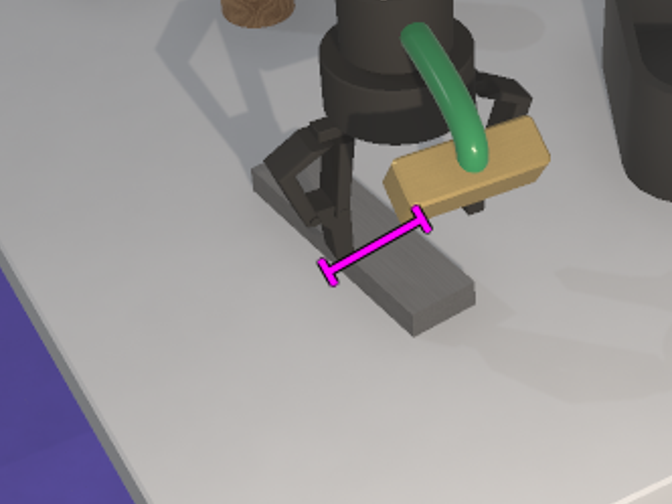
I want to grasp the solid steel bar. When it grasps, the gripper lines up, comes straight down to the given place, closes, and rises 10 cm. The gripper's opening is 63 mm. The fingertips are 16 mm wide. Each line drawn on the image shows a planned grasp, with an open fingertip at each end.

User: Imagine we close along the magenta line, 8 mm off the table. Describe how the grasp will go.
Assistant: It's held firmly, and lifts cleanly.
